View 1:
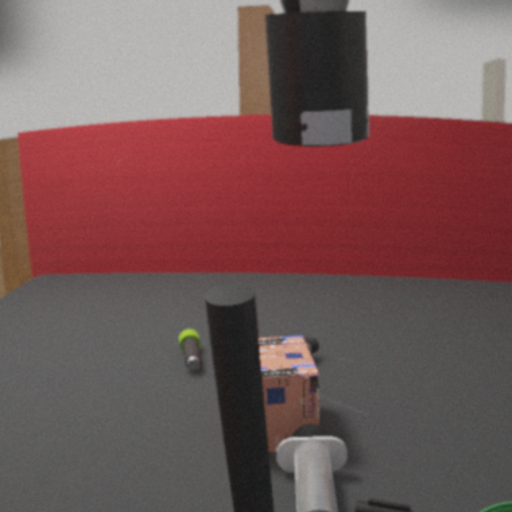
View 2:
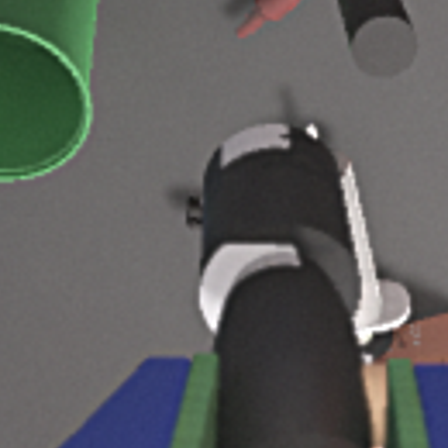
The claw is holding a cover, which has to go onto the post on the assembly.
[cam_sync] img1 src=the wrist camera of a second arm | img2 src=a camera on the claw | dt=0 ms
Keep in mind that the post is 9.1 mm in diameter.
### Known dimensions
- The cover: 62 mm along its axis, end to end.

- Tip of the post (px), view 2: (384, 47)
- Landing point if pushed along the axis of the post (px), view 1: (325, 285)
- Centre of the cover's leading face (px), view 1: (320, 137)
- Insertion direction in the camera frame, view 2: [-0.07, -0.44, 0.89]
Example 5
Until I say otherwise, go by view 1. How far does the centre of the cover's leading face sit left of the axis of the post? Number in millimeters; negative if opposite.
-17
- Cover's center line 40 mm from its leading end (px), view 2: (293, 435)
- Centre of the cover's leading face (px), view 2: (272, 184)
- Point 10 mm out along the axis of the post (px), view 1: (224, 241)
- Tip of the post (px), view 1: (229, 294)
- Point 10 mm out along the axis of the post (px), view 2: (395, 78)
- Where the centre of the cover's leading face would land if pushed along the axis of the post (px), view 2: (263, 84)
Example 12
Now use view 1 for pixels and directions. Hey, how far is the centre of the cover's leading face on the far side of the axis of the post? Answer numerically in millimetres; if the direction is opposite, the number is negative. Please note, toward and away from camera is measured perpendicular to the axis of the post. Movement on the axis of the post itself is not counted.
1
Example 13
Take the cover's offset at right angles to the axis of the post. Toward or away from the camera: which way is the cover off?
Away from the camera
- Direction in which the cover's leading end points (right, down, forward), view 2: [-0.07, -0.44, 0.89]
